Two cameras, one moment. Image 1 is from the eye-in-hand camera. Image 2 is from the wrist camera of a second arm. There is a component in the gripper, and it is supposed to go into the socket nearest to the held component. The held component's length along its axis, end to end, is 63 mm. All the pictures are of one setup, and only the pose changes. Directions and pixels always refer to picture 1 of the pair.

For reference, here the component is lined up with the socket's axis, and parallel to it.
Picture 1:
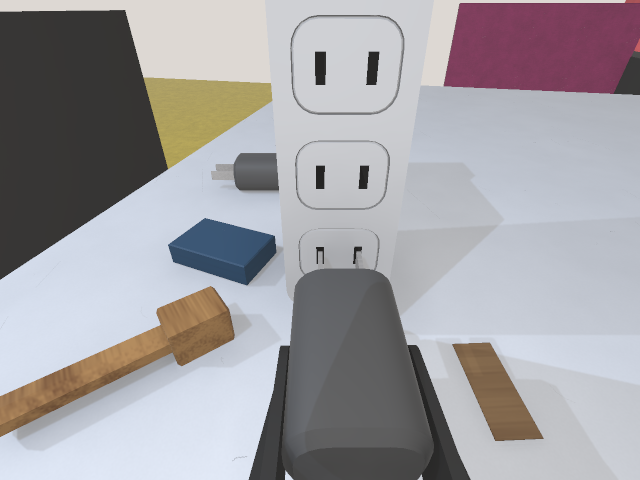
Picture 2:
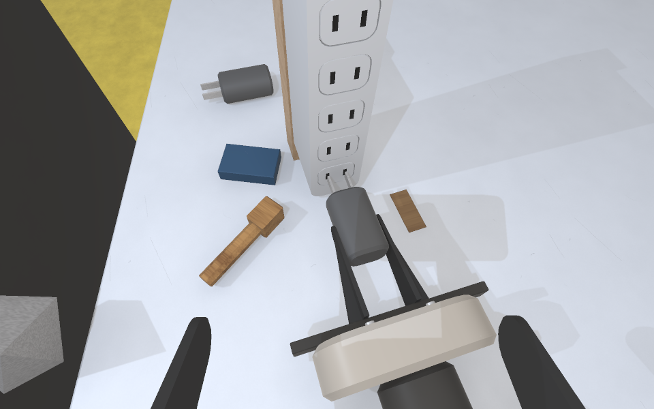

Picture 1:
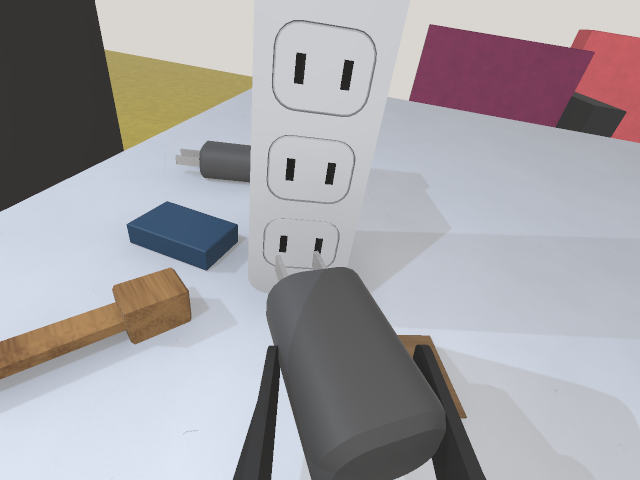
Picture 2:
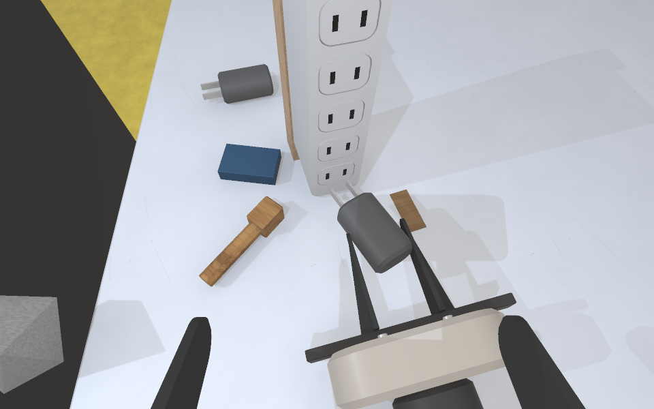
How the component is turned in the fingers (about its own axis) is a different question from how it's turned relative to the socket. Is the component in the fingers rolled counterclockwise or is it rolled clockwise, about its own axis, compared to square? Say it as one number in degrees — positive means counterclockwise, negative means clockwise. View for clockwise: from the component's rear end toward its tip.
-7
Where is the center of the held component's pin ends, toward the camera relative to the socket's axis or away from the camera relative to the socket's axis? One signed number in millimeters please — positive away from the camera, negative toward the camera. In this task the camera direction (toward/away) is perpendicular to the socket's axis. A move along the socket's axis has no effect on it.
-2.3
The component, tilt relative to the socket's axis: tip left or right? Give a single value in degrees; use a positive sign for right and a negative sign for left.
-15
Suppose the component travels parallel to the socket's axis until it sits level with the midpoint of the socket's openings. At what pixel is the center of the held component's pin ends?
x=296, y=240
